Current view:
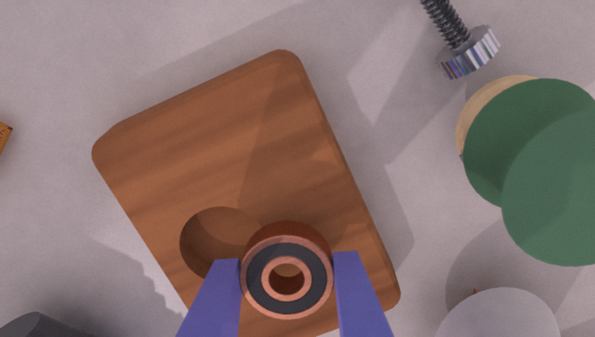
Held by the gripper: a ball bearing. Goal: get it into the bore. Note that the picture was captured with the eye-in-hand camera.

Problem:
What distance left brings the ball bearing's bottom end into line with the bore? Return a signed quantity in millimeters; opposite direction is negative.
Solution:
16.9
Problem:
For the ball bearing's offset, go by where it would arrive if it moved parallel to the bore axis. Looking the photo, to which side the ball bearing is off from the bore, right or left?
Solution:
Right
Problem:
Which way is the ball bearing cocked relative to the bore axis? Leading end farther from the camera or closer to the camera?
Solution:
farther
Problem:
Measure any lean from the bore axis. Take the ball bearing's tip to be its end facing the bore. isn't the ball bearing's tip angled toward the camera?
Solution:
no
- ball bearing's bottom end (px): [287, 261]
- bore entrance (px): [223, 246]
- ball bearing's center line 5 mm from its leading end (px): [287, 271]
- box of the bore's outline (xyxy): [179, 206, 268, 284]
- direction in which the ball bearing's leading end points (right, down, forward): [0.02, -0.31, 0.95]
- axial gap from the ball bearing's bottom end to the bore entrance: 7.1 mm
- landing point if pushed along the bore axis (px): [288, 247]
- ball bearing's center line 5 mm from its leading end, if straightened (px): [287, 272]
